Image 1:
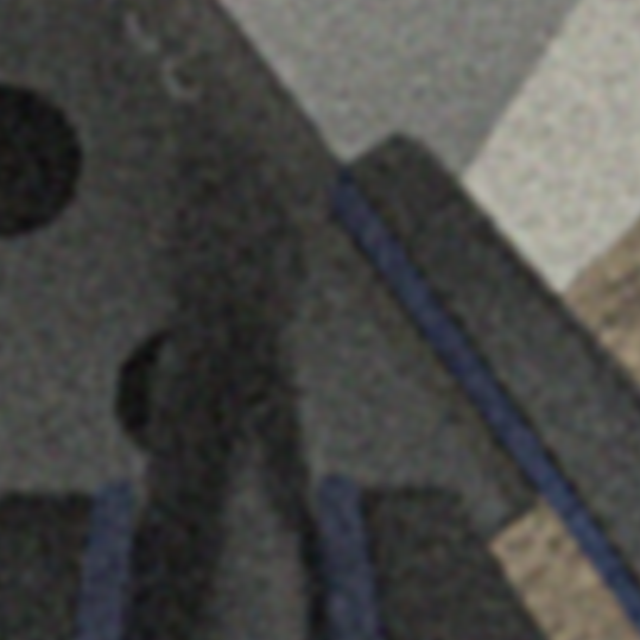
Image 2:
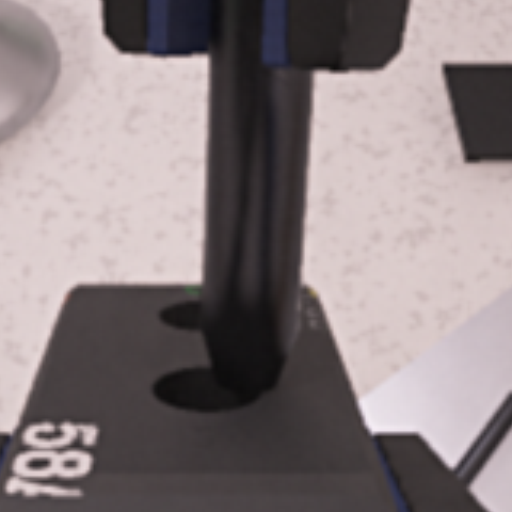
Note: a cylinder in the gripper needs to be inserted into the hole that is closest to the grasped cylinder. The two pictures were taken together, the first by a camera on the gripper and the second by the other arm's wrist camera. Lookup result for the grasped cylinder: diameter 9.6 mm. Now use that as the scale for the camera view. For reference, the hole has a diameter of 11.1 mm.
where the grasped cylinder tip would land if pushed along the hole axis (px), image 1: [225, 354]
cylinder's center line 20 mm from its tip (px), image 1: [226, 458]
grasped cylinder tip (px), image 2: [246, 381]

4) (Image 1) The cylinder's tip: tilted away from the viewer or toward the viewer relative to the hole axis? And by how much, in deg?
1° away
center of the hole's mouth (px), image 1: [191, 398]
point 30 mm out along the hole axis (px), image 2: [209, 79]
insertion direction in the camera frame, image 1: [0.01, -0.42, 0.91]
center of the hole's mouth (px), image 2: [207, 388]
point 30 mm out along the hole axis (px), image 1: [174, 585]
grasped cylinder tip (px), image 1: [225, 356]
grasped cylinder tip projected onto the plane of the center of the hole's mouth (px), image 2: [246, 383]
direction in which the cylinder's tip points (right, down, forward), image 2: [-0.03, 0.89, 0.46]
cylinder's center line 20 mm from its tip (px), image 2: [256, 182]

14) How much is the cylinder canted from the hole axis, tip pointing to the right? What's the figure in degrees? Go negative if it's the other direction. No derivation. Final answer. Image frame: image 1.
-1

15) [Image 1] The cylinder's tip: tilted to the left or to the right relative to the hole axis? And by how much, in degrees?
1° left

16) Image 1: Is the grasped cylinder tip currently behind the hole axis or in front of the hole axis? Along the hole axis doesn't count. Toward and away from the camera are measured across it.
in front

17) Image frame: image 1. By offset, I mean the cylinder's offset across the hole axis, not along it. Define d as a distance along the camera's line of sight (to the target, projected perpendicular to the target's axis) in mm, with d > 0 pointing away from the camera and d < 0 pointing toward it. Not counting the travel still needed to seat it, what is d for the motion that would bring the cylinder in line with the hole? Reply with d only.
3.4

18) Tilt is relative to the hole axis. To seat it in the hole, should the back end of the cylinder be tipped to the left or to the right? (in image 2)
left

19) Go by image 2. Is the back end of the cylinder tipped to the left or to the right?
right
